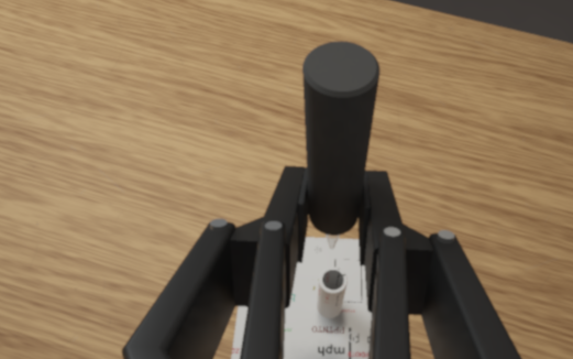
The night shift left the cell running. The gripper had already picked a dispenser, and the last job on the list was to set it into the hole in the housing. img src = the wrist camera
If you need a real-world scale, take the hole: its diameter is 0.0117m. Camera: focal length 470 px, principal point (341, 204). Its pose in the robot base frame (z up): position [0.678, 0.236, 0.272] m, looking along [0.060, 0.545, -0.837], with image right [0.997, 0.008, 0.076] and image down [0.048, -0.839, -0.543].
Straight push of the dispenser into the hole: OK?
Not yet. Tilt the dispenser's upper end 3° further from the camera, pivoting on its tip. Shift the dispenser 3 mm to the right and 4 mm further from the camera. Then push it straight in.

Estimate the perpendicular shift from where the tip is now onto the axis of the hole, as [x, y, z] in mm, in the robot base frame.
[3.2, 4.1, 0.0]

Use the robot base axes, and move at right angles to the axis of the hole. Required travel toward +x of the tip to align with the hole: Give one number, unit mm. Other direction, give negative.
+3

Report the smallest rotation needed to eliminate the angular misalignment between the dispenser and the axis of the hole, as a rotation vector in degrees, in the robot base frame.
[-3, 2, 0]
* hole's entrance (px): (333, 279)
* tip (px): (331, 247)
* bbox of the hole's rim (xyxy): [322, 269, 344, 290]
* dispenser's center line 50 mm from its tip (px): (335, 187)
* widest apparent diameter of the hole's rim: 22 px
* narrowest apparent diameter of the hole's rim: 20 px
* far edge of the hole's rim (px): (334, 269)
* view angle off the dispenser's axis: 25°
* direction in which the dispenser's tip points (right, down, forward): [-0.04, 0.50, 0.86]
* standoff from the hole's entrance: 44 mm
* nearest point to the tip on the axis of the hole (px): (339, 239)
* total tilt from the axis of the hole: 4°
